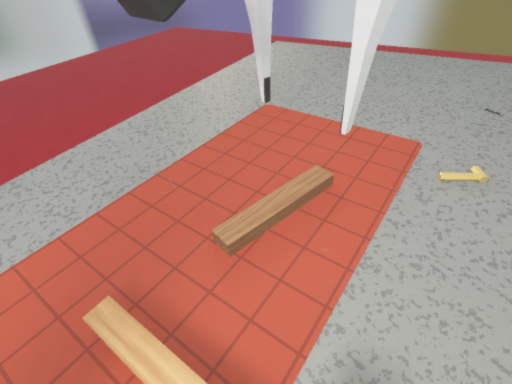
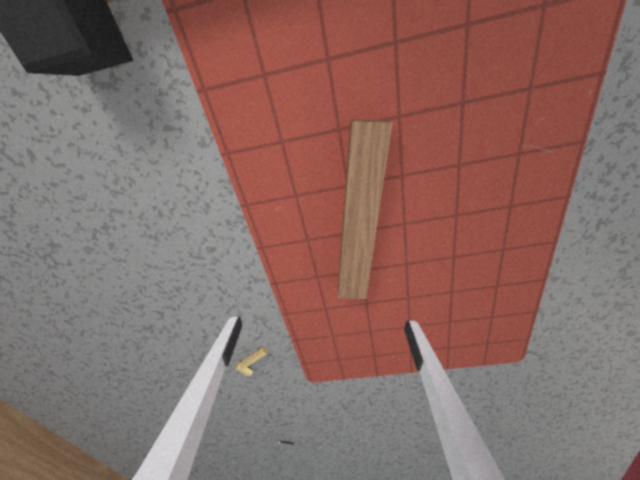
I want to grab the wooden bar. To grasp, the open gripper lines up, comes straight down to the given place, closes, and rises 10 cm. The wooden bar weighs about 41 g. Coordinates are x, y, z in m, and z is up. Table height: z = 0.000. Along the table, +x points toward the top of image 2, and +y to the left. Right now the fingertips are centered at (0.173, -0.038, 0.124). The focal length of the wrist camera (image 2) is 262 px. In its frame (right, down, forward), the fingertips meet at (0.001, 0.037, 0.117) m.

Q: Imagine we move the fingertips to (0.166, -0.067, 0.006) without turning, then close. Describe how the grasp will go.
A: It's held firmly, and lifts cleanly.

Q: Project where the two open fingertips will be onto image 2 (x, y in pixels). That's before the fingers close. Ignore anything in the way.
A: (315, 221) and (402, 222)

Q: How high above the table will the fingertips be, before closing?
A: 0.006 m

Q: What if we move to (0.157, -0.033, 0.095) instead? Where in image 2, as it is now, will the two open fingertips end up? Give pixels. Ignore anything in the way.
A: (251, 302) and (378, 305)

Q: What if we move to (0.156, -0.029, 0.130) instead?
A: (225, 356) and (383, 360)

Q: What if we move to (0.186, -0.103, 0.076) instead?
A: (373, 243) and (500, 245)

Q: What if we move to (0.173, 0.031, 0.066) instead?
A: (161, 250) and (274, 252)
